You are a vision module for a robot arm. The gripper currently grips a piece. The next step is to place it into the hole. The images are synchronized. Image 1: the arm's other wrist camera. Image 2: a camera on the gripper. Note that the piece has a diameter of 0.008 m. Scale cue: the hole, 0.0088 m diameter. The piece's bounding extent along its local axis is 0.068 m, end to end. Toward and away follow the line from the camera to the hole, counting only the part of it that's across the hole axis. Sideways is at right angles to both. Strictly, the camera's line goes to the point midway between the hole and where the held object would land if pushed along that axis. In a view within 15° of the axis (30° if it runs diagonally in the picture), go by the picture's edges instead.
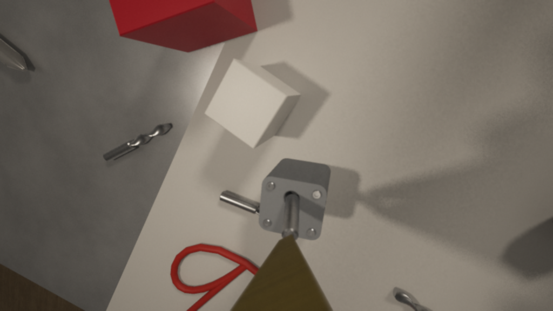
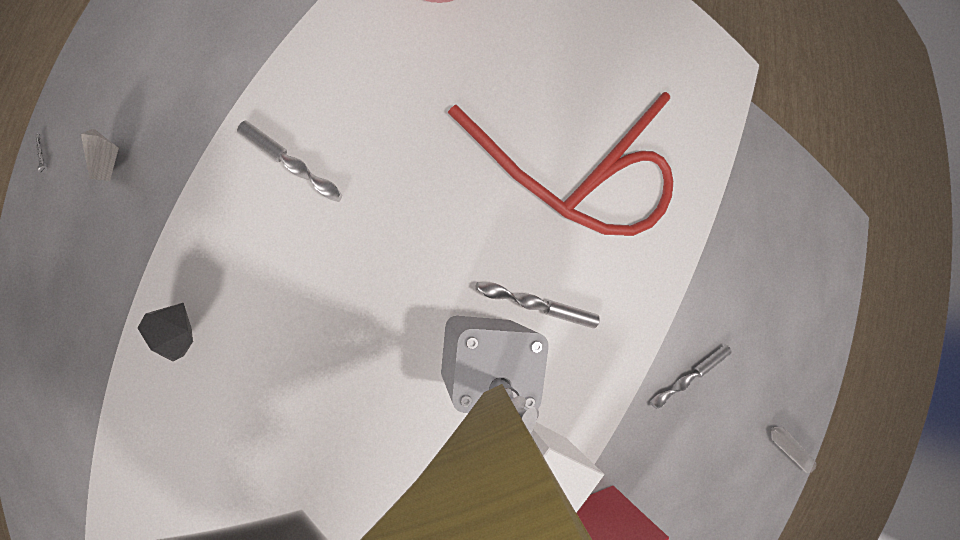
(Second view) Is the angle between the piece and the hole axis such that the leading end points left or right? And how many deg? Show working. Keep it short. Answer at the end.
Leading end at [499, 389]
50 mm back along its center line: [516, 410]
If it were straight, that would be at [541, 438]
The difference has a component of 24.3 px left
At about 3.41 px/mm, that's 24.3 / 3.41 = 7.1 mm
Its back end leans asin(7.1 / 50) = 8° that way, so its leading end points right
Answer: Right, 8°
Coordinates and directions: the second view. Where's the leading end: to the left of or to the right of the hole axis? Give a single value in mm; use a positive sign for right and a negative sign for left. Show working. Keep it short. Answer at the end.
Leading end at [499, 389], hole at [500, 388]
Gap along the axis ≈ 0.9 mm
Pushed straight in, it lands at [498, 388]
Its miss has a component of 2.1 px left
Scale that way ≈ 2.42 px/mm
Offset = 2.1 / 2.42 = 0.9 mm
Answer: -0.9
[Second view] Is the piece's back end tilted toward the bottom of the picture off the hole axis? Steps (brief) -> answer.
Leading end at [499, 389]
50 mm back along its center line: [516, 410]
If it were straight, that would be at [541, 438]
The difference has a component of 29.5 px toward the top of the picture
At about 3.23 px/mm, that's 29.5 / 3.23 = 9.1 mm
Its back end leans asin(9.1 / 50) = 10° that way, so its leading end points toward the bottom of the picture
Answer: No
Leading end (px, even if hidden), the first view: [292, 199]
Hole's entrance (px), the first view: [291, 198]
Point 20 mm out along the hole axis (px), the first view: [283, 213]
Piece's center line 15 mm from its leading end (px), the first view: [291, 215]
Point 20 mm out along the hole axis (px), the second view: [514, 404]
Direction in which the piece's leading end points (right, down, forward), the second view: [-0.05, 0.18, 0.98]
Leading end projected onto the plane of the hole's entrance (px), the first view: [292, 198]
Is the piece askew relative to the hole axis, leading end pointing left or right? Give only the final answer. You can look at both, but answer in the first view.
Left
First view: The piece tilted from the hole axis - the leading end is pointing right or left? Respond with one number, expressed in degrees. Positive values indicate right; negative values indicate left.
-12
